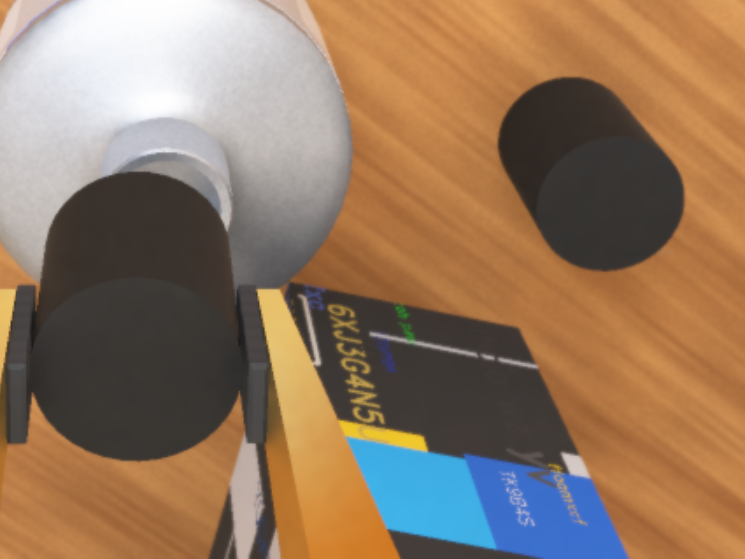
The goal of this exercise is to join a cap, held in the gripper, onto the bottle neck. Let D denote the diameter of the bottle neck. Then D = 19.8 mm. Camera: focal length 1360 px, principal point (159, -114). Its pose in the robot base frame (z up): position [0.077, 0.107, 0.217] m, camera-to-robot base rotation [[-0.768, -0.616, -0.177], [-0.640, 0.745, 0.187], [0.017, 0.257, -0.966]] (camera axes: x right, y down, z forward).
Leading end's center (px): (137, 253)
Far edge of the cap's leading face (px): (139, 333)
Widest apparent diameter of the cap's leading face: 184 px
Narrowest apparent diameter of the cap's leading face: 162 px
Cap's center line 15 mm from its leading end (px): (136, 319)
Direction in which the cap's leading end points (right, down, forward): [-0.01, -0.28, 0.96]
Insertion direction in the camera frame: [-0.02, -0.26, 0.97]
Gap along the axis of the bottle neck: 16.1 mm
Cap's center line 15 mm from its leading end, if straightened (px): (137, 317)
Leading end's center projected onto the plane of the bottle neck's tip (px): (137, 195)
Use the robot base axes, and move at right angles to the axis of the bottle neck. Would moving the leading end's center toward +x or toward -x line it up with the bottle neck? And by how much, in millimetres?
4.8 mm -x
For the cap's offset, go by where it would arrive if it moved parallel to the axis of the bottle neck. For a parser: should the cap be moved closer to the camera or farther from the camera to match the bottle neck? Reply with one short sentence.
It should be moved farther from the camera.
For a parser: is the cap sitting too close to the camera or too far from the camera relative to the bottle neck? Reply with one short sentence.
It is too close to the camera.
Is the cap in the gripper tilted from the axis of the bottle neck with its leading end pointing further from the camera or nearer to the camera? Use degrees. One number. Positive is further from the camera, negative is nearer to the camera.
-1
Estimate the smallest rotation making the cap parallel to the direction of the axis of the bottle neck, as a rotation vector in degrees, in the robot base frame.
[1, 1, 0]
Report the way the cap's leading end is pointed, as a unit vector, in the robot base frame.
[0.01, -0.02, -1.00]
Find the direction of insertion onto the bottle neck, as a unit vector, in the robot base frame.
[0.00, 0.00, -1.00]
